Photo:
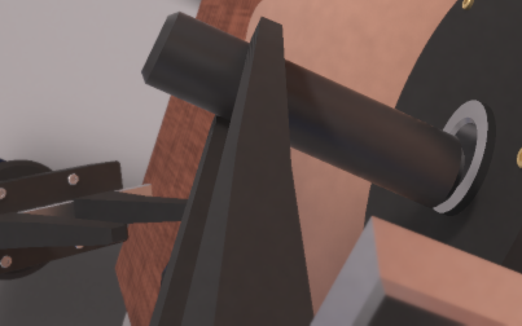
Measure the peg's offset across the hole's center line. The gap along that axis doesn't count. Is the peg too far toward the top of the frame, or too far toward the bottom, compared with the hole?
Too far toward the bottom
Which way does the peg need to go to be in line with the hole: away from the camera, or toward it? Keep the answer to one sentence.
It needs to go away from the camera.
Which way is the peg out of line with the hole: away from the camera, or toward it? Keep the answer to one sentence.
It is out of line toward the camera.
